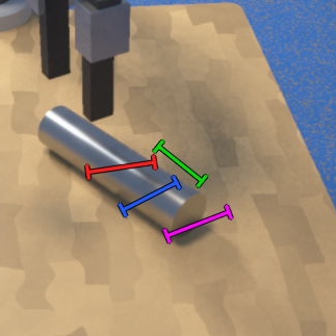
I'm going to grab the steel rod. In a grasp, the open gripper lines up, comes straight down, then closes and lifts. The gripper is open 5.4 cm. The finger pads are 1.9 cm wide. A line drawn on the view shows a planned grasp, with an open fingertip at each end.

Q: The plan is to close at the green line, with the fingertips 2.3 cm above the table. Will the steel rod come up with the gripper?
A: No.
